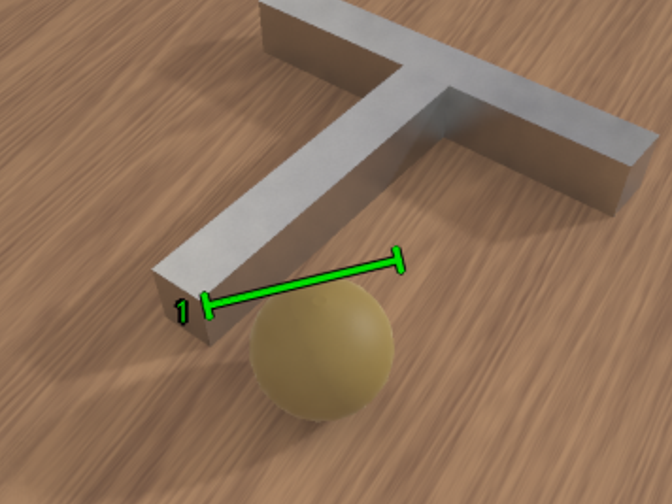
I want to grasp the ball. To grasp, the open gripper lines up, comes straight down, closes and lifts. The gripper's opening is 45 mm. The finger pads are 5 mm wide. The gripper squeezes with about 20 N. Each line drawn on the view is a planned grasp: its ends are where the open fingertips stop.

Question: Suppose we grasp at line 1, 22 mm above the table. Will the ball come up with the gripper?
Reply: No
